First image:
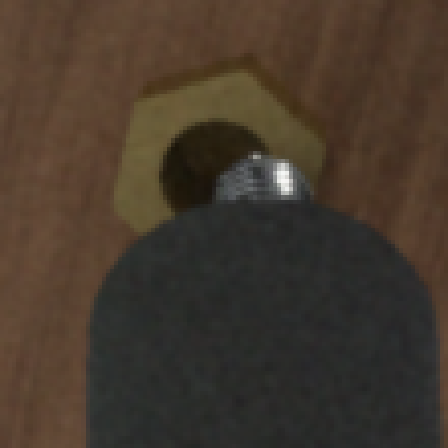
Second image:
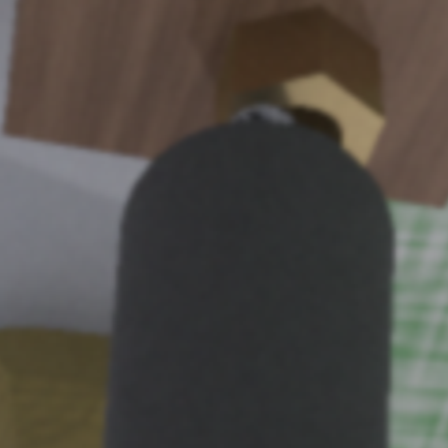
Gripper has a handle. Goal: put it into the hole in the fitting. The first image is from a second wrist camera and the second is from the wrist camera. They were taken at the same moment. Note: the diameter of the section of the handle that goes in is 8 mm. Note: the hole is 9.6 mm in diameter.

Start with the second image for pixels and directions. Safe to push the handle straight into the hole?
No. Tilt the handle's tail end 19 deg to the far side, pivoting on its tip. Shift the handle 0.37 cm right and 0.13 cm to the far side. Then slide it straight in.
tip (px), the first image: (262,195)
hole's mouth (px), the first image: (217,176)
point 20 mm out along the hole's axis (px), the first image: (203,229)
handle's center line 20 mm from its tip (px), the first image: (262,333)
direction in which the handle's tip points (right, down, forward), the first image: [0.00, -0.72, 0.69]
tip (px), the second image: (262,139)
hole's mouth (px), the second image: (298,138)
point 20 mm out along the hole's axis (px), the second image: (300,288)
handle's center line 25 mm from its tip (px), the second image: (255,264)
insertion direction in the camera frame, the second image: [0.01, -0.86, 0.52]
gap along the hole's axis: 0.13 cm
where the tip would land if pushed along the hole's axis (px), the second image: (262,130)
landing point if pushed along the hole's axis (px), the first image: (263,191)
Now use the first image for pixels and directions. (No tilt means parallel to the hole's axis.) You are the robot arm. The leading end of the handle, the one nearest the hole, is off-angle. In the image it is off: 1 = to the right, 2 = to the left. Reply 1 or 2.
2
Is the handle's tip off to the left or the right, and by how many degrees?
The left, 2°
